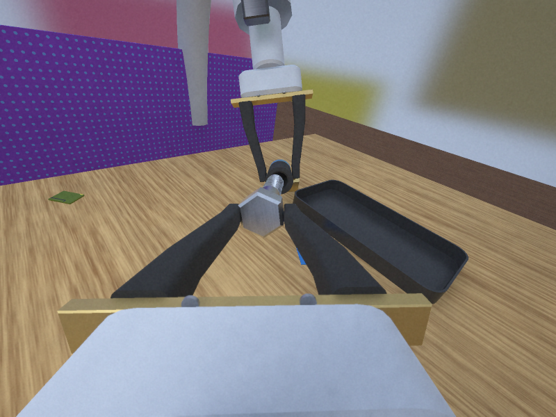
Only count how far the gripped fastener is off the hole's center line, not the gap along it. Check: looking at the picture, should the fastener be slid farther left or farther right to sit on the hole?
Farther right
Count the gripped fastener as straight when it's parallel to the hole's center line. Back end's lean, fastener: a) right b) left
b
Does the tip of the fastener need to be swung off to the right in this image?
No.
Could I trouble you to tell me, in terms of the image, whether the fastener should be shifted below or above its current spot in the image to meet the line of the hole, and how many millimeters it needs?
Below, 3 mm
